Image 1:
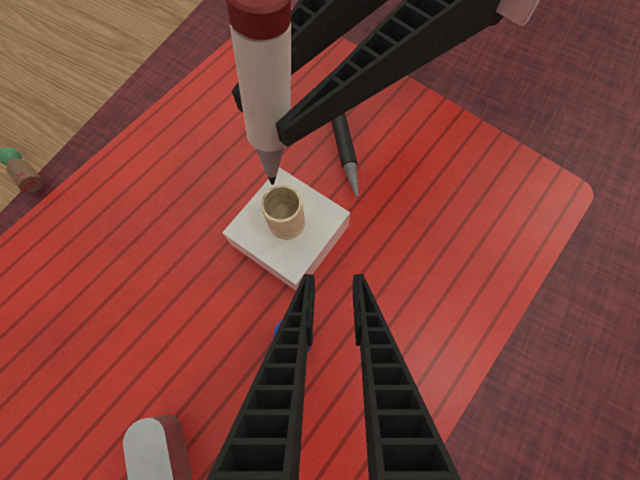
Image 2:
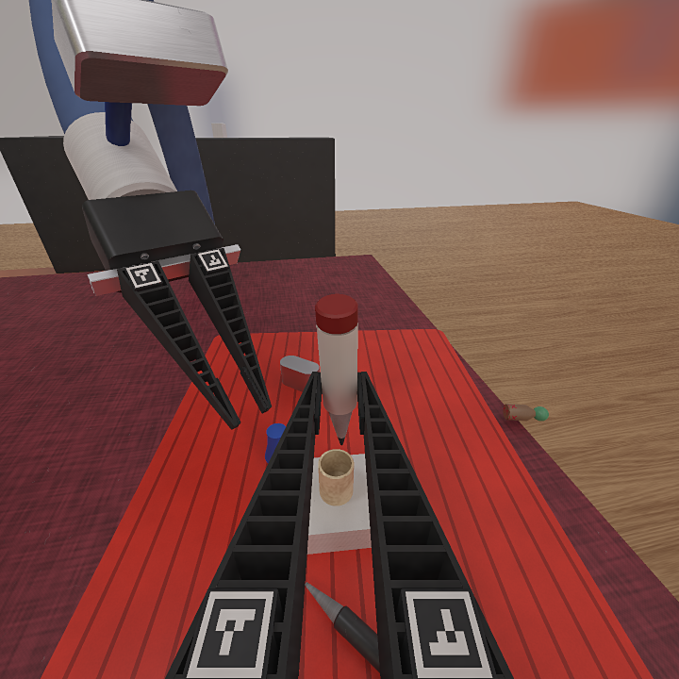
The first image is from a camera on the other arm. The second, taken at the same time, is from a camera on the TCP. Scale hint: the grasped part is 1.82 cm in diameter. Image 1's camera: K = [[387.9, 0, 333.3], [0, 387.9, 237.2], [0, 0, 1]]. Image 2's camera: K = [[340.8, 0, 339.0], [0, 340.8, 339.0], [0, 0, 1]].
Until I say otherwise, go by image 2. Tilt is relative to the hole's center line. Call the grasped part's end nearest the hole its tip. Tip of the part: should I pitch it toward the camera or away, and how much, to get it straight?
Toward, 7°

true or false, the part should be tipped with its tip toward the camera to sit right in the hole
true

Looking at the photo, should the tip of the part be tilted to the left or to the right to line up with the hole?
To the left.

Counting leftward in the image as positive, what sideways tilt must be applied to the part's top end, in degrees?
-2°

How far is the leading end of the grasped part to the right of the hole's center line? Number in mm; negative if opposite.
3.5

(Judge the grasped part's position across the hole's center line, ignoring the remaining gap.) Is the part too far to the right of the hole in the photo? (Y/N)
Y
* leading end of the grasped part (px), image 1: (272, 183)
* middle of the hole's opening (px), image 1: (281, 203)
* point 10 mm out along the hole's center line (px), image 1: (279, 194)
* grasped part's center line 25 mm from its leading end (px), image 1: (270, 153)
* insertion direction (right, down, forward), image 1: [0.00, 0.35, 0.94]
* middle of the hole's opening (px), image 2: (336, 463)
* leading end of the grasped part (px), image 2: (341, 444)
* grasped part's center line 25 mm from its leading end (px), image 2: (340, 417)
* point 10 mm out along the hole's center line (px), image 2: (335, 452)
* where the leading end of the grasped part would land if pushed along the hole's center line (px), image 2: (341, 463)
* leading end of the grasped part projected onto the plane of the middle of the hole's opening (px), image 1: (277, 198)
